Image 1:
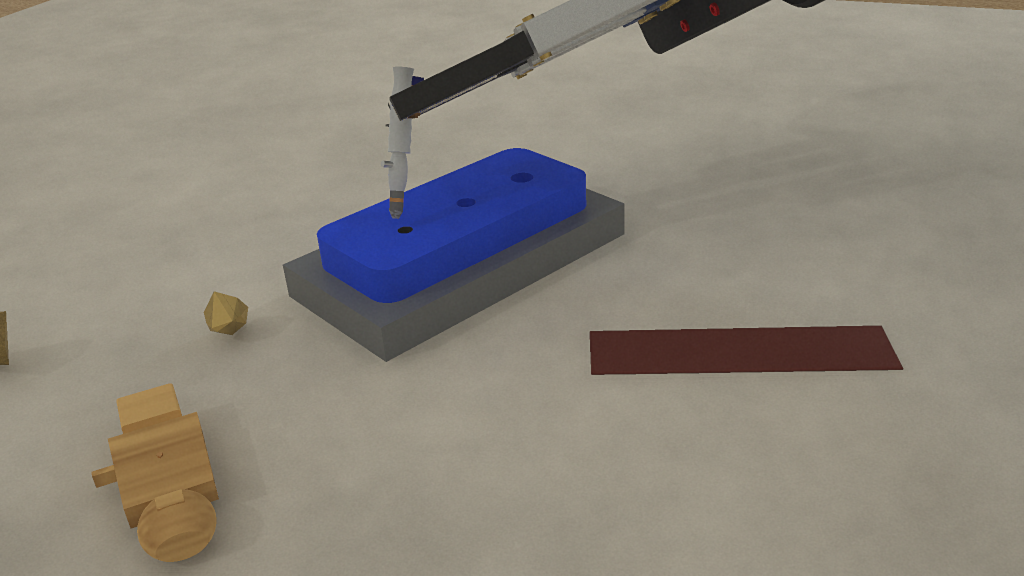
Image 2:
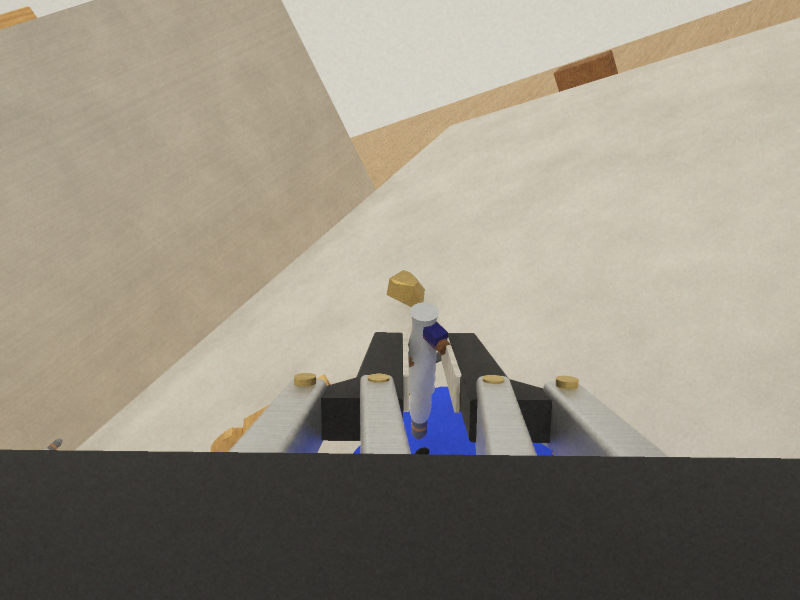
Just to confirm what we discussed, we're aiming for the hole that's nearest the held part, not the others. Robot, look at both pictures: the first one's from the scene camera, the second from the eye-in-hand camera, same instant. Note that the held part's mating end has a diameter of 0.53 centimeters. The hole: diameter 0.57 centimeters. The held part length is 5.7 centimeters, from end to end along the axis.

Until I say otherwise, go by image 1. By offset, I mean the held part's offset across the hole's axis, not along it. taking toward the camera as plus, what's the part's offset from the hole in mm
-1.1 mm

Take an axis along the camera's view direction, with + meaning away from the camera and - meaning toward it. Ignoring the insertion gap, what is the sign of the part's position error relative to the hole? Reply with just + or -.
+

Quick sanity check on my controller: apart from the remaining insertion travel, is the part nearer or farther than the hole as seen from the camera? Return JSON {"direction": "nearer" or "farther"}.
{"direction": "farther"}

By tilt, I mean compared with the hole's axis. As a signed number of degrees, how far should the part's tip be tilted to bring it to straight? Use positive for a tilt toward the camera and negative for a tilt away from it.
-26°

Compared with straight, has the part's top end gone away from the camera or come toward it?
Away

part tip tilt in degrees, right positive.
-10

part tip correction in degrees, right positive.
10

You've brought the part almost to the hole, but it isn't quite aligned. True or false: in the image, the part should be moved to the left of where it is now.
False

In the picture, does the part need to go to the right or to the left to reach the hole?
It needs to go to the right.

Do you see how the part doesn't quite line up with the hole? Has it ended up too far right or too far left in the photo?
It's ended up too far left.
